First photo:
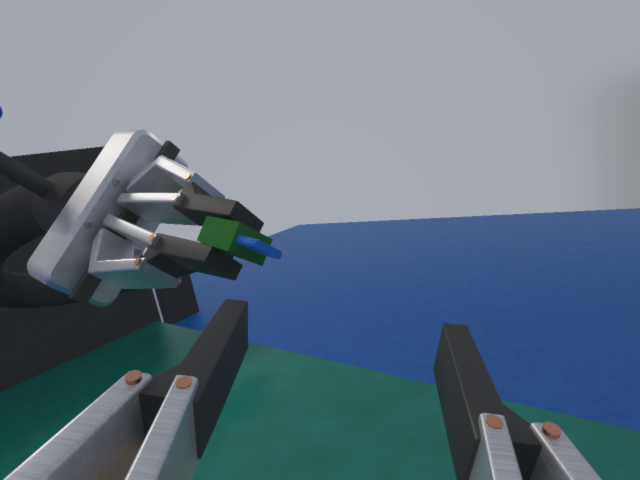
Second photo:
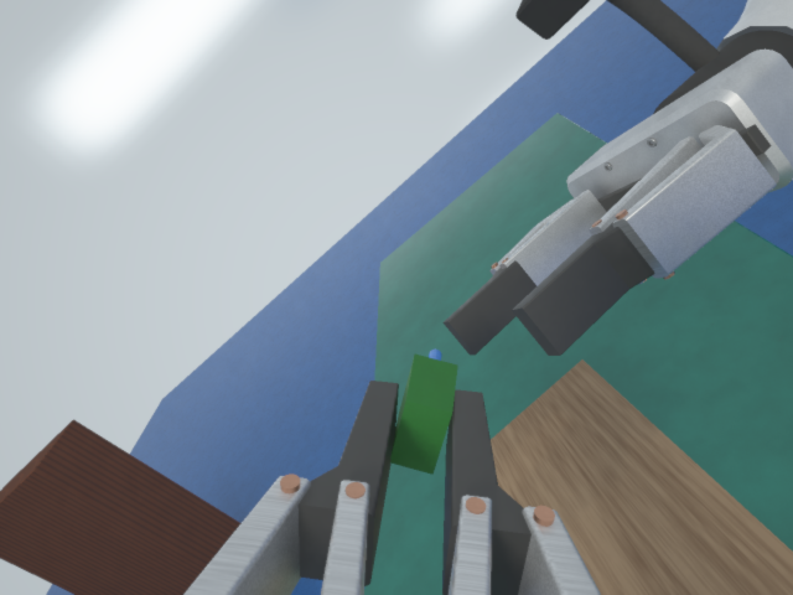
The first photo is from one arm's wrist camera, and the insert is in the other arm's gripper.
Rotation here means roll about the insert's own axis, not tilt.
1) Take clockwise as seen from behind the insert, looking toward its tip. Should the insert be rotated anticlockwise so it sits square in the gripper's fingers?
Yes
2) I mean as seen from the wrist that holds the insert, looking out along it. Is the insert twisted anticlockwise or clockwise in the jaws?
Clockwise
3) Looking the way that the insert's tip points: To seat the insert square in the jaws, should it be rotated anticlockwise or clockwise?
Anticlockwise
